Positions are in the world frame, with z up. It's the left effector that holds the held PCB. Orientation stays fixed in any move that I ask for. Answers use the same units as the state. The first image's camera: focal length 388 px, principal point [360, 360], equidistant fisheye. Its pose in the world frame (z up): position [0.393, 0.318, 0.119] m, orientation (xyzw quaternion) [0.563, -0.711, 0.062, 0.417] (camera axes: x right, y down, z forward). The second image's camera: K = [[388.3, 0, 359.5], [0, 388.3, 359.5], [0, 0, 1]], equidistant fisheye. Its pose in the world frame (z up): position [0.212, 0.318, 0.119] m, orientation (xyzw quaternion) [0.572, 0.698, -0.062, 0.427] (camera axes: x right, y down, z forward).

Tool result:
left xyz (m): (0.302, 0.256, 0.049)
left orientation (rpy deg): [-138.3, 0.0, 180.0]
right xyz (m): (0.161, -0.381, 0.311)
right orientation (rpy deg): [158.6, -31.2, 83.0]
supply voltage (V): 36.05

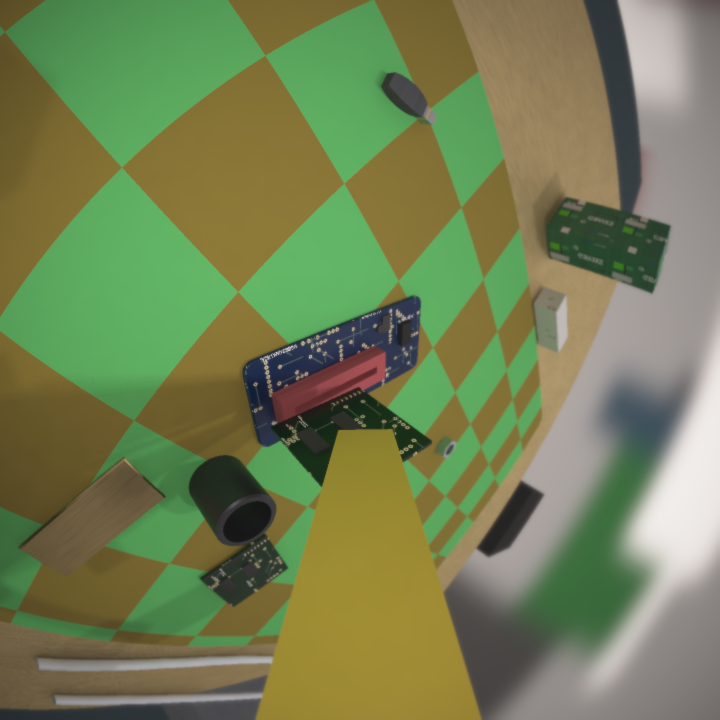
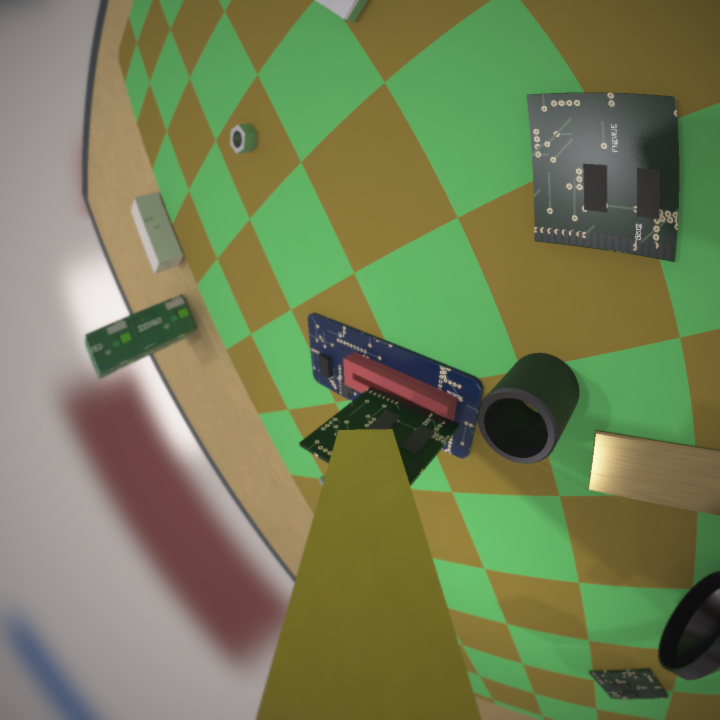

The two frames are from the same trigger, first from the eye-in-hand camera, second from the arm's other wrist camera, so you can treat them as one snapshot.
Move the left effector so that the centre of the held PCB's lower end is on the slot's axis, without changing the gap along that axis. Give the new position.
(0.304, 0.244, 0.049)
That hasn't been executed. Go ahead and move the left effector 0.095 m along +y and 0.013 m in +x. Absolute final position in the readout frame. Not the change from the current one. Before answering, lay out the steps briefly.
Now at (0.302, 0.256, 0.049)
Move by (0.013, 0.095, 0.000)
x: 0.302 + 0.013 = 0.315
y: 0.256 + 0.095 = 0.351
z: 0.049 + 0.000 = 0.049
Answer: (0.315, 0.351, 0.049)
